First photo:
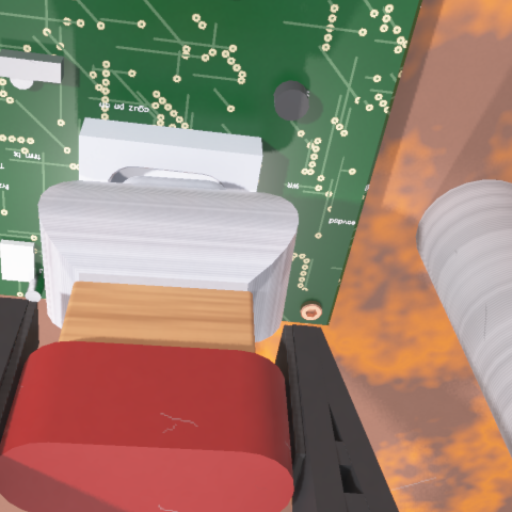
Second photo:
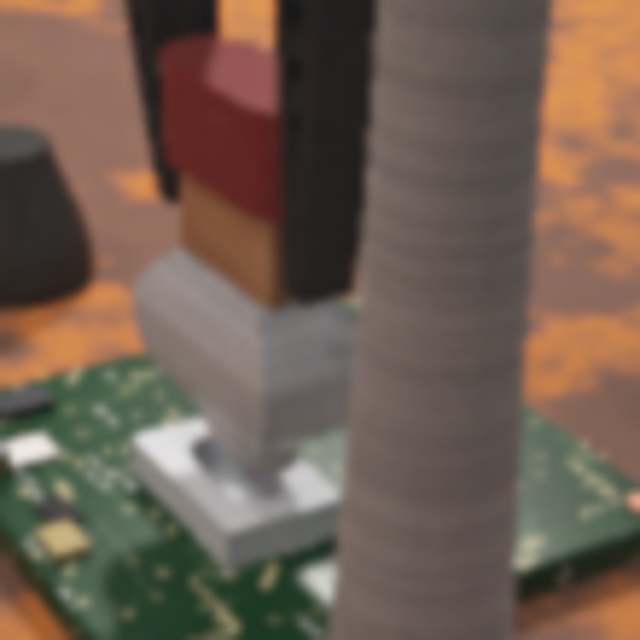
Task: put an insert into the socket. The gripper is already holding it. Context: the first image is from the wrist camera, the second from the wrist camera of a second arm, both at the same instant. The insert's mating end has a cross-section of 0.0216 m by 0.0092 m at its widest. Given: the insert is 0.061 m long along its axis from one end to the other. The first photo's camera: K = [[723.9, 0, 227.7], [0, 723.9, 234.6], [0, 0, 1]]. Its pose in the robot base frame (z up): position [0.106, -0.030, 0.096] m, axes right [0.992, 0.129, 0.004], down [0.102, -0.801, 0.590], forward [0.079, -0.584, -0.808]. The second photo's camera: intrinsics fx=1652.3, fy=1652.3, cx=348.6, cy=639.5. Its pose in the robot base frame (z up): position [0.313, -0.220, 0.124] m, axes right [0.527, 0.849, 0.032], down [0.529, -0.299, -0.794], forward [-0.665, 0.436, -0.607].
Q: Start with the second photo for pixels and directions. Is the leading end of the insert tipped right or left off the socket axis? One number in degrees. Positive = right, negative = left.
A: 0
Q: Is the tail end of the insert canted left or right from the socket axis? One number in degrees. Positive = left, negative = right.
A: 0
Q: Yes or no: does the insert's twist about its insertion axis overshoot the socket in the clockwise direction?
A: No
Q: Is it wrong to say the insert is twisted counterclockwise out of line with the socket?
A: No
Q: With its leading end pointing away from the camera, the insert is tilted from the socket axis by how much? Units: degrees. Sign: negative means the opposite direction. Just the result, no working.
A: 0
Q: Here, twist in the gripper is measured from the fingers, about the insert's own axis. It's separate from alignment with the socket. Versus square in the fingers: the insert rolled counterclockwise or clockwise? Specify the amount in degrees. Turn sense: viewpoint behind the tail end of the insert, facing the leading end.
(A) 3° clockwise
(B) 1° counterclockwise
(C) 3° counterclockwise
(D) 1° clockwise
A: C
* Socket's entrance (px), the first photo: (167, 194)
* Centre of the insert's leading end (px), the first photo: (174, 197)
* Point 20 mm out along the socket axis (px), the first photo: (159, 258)
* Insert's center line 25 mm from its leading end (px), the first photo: (165, 285)
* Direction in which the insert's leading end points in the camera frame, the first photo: [0.00, -0.59, 0.80]
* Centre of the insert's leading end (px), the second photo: (251, 444)
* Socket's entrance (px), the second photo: (235, 466)
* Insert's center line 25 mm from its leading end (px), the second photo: (250, 305)
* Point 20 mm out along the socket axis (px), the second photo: (234, 359)
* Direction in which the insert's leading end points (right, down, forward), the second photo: [-0.03, 0.79, 0.61]
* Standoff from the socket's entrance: 4 mm
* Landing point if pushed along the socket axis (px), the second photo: (251, 466)
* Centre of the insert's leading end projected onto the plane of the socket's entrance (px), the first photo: (175, 185)
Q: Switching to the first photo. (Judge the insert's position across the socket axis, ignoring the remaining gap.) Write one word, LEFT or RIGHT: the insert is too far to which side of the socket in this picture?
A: RIGHT
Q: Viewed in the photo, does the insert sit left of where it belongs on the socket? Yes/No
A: No
